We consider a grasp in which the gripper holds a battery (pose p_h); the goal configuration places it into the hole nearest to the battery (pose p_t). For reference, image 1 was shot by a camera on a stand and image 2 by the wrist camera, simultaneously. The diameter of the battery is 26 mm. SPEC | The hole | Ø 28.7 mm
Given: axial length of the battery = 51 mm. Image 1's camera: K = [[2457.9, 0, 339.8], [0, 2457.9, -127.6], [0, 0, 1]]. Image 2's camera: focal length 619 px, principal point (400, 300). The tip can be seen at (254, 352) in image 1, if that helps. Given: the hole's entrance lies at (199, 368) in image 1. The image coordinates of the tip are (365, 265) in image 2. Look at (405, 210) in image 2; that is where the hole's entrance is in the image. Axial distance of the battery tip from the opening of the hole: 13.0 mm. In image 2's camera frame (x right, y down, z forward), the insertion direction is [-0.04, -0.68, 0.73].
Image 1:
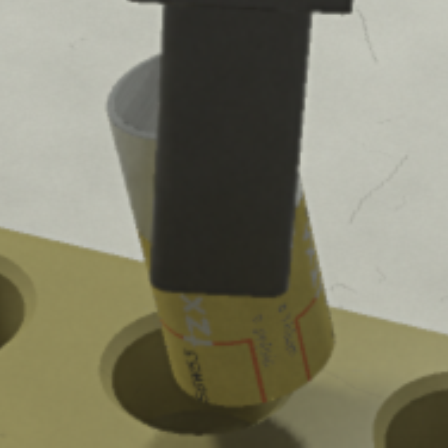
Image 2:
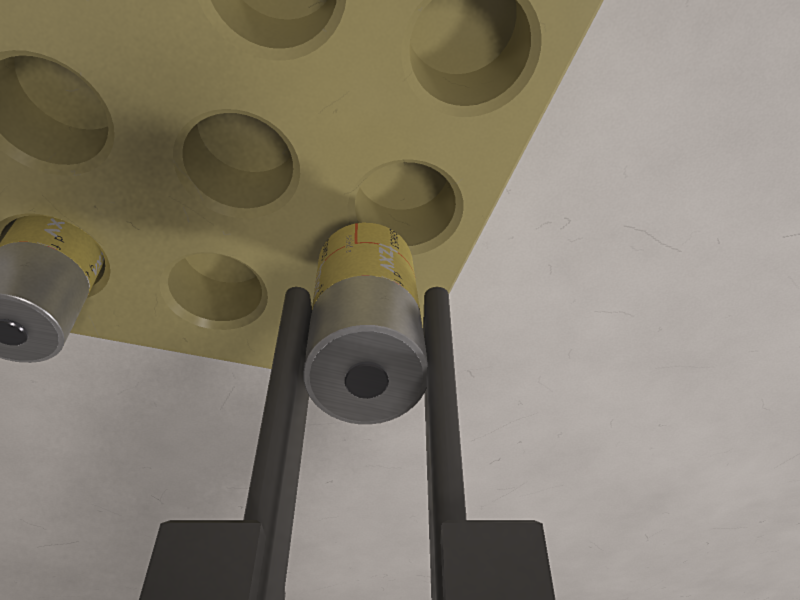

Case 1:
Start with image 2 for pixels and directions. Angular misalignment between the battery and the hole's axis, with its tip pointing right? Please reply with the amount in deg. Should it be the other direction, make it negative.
-1

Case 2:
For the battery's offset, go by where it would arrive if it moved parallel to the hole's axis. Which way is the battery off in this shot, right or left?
It's off to the left.

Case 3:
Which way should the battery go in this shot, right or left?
It should go right.

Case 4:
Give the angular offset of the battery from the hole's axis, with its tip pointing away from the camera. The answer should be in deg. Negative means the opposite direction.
12

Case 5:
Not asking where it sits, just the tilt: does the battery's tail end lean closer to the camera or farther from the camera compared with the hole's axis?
Closer

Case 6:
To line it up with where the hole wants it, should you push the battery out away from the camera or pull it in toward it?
Pull in

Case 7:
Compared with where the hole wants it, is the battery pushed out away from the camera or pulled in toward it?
Pushed out
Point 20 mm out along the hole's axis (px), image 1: (201, 269)
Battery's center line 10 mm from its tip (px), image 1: (242, 302)
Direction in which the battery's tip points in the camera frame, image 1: [0.17, 0.87, 0.46]
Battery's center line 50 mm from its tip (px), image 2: (366, 378)
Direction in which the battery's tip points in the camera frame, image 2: [-0.05, -0.51, 0.86]
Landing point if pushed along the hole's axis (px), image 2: (365, 236)
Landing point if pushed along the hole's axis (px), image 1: (251, 416)
